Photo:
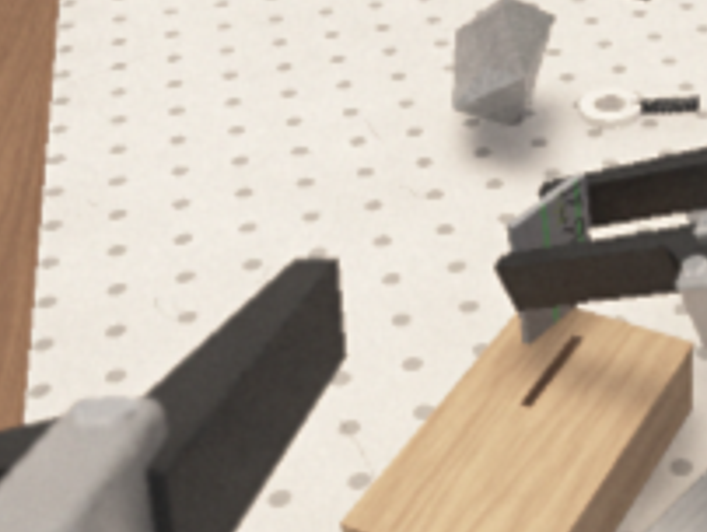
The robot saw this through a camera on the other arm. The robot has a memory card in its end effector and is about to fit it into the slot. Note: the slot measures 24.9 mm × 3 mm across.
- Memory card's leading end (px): [559, 316]
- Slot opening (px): [552, 370]
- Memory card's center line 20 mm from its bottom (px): [551, 244]
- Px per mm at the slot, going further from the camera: 3.1
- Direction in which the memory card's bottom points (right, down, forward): [0.05, 0.77, 0.63]
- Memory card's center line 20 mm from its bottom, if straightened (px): [554, 246]
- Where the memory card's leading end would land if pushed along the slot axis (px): [560, 321]
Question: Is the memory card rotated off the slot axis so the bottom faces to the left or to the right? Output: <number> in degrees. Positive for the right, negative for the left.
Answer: 2.0
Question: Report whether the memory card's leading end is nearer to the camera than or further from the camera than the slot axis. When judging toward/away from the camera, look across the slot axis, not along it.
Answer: Further
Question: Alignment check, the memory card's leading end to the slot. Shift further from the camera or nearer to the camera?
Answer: Nearer
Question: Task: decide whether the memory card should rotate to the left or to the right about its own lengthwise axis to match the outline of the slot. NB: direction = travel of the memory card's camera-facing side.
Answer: Right
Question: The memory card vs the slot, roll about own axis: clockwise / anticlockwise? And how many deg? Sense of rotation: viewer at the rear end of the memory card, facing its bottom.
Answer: 11.0° clockwise
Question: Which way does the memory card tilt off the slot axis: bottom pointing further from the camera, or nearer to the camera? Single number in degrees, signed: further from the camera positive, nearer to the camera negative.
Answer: -2.4
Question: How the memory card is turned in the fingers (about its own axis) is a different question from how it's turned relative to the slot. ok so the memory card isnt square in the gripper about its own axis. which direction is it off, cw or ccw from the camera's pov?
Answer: cw
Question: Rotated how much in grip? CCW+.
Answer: -20.4°
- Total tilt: 3.1°
